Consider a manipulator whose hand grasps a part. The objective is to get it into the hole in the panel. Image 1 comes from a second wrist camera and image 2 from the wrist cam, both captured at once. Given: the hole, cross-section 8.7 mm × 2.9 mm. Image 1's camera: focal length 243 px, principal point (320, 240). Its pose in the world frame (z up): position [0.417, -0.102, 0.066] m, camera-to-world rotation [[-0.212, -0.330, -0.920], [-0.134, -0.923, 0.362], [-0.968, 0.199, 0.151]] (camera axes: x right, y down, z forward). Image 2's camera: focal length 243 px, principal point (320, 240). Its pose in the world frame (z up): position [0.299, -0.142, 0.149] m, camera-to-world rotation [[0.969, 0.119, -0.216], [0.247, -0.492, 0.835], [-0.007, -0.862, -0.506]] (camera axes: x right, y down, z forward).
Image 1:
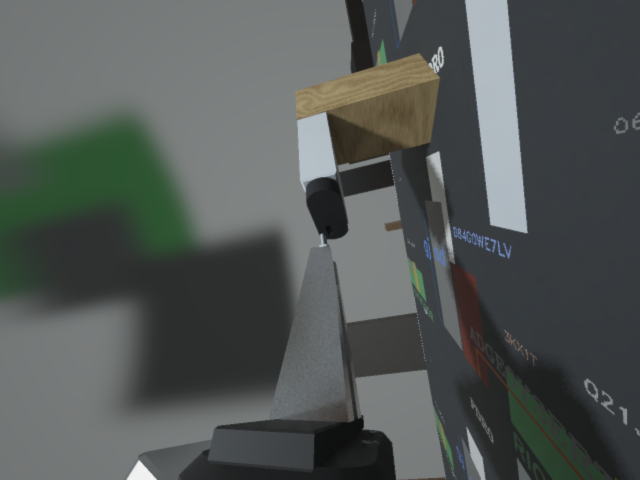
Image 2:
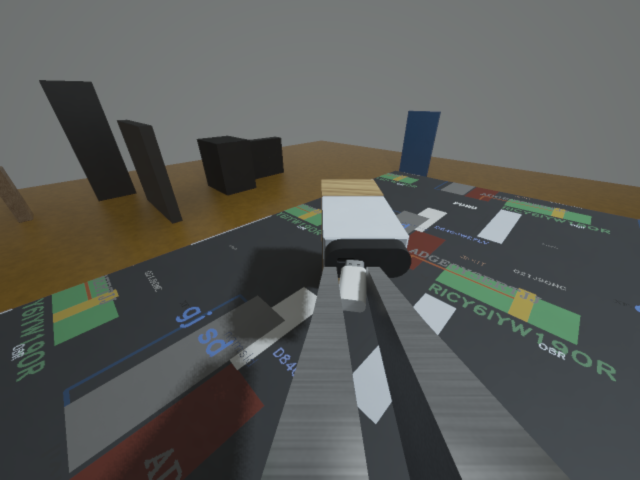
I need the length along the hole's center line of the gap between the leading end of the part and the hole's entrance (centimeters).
0.61

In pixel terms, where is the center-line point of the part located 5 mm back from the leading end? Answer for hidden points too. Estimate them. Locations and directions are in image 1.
(324, 244)

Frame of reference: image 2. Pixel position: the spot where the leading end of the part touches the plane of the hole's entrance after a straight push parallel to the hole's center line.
(353, 254)

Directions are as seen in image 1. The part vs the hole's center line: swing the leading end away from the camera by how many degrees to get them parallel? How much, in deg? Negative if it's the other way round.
9.6

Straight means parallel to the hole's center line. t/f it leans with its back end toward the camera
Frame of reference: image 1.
false

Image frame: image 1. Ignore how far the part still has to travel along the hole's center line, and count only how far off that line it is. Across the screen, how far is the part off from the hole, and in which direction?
3.6 mm to the left

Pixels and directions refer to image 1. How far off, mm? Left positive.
3.6 mm

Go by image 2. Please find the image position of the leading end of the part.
(354, 262)

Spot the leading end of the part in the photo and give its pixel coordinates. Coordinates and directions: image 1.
(323, 236)

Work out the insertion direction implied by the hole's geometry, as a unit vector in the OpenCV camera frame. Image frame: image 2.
[0.00, -0.51, 0.86]

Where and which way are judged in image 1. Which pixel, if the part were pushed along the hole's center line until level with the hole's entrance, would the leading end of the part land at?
(322, 228)

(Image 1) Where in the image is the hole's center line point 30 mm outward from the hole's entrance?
(334, 276)

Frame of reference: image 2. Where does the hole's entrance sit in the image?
(345, 260)

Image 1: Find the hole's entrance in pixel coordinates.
(329, 230)

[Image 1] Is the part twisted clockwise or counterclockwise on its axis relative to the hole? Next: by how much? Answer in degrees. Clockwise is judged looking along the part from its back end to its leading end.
0.4° clockwise

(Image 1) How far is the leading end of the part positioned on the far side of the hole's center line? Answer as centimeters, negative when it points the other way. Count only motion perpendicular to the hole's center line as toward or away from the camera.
-0.28

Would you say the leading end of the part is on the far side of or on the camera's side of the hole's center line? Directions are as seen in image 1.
camera's side

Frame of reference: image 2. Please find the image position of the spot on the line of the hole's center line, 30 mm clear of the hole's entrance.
(353, 306)

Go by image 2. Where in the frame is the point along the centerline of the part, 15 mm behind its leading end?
(352, 283)

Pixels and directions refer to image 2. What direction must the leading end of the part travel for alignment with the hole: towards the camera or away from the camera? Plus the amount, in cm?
0.24 cm away

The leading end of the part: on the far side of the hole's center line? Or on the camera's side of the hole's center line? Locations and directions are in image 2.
camera's side
